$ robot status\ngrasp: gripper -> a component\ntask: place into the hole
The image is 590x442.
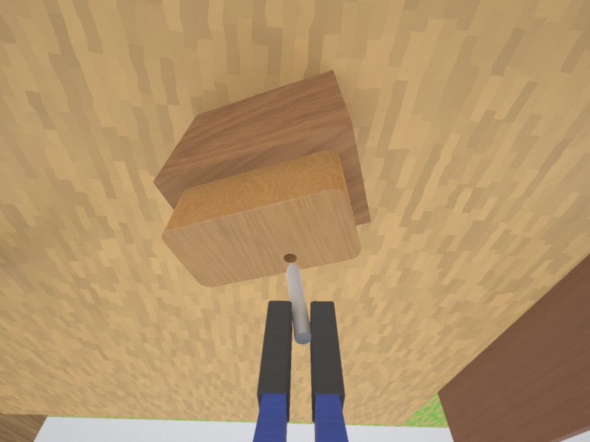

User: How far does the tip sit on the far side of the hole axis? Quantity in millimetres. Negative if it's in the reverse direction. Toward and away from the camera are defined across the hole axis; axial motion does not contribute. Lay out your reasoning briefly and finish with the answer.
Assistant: Tip at (292, 265), hole at (290, 258)
Gap along the axis ≈ 8.0 mm
Pushed straight in, it lands at (292, 254)
Its miss has a component of 4.2 px to the near side
Scale that way ≈ 1.26 px/mm
Offset = 4.2 / 1.26 = 3.3 mm
Final answer: -3.3
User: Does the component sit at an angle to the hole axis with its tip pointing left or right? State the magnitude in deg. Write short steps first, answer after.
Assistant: Tip at (292, 265)
30 mm back along its center line: (299, 310)
If it were straight, that would be at (291, 319)
The difference has a component of 7.1 px right
At about 2.34 px/mm, that's 7.1 / 2.34 = 3.0 mm
Its tail end leans asin(3.0 / 30) = 6° that way, so its tip points left
Final answer: left, 6°
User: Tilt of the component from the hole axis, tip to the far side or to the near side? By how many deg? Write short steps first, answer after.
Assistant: Tip at (292, 265)
30 mm back along its center line: (299, 310)
If it were straight, that would be at (291, 319)
The difference has a component of 7.7 px to the near side
At about 1.27 px/mm, that's 7.7 / 1.27 = 6.1 mm
Its tail end leans asin(6.1 / 30) = 12° that way, so its tip points to the far side
Final answer: far side, 12°
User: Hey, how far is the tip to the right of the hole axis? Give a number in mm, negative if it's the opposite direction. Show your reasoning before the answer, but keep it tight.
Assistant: Tip at (292, 265), hole at (290, 258)
Gap along the axis ≈ 8.0 mm
Pushed straight in, it lands at (292, 254)
Its miss has a component of 2.2 px right
Scale that way ≈ 1.87 px/mm
Offset = 2.2 / 1.87 = 1.2 mm
Final answer: 1.2
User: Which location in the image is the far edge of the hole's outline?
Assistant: (290, 262)
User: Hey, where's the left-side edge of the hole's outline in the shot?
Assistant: (283, 258)
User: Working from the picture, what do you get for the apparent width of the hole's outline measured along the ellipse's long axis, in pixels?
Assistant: 14 px
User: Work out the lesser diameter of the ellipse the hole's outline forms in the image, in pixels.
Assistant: 9 px
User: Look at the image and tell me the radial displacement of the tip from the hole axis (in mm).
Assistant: 3.5 mm
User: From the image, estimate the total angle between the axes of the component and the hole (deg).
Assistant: 13°
